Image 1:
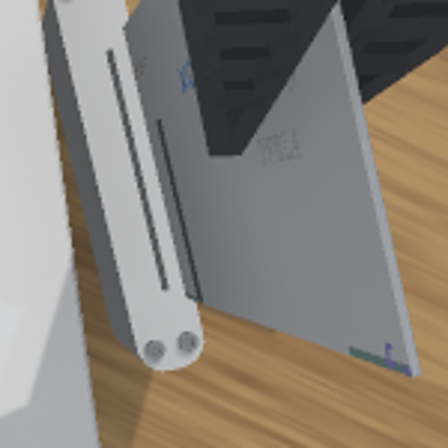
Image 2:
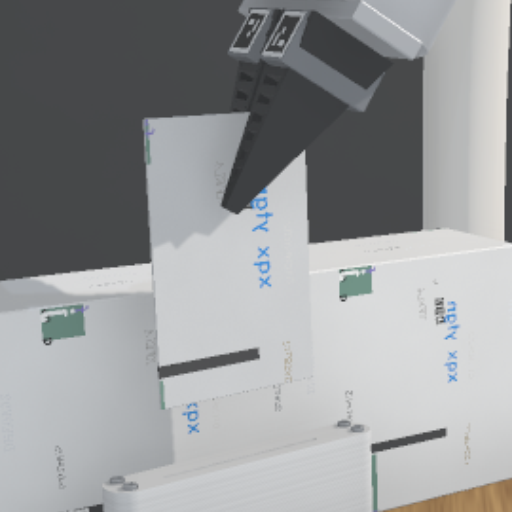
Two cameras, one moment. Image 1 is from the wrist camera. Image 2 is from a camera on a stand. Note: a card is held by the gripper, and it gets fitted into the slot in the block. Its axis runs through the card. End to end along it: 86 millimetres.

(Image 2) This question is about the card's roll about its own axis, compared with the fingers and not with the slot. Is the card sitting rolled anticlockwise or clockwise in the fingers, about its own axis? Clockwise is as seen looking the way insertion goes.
anticlockwise
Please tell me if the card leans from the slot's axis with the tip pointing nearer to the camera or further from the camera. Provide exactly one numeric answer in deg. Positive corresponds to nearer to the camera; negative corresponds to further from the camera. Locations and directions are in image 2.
0
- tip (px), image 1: [156, 163]
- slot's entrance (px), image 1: [137, 171]
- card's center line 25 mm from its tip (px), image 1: [187, 151]
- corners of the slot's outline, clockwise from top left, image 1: [106, 53], [113, 52], [168, 286], [161, 288]
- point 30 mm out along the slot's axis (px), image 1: [167, 159]
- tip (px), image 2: [239, 392]
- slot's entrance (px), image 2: [242, 457]
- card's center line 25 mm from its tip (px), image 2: [236, 314]
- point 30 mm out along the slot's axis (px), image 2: [238, 364]
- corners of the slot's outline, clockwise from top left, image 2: [164, 476], [312, 438], [315, 440], [167, 477]
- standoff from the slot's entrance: 21.0 mm
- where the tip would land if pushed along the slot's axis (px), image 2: [242, 457]
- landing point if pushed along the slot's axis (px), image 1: [137, 171]
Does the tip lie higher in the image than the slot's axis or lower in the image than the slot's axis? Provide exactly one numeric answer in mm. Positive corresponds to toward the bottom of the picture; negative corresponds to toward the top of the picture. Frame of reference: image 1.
0.0
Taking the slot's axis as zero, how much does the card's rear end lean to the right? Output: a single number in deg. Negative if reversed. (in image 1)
0
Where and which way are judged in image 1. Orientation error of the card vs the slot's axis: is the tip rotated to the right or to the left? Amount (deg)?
0 deg
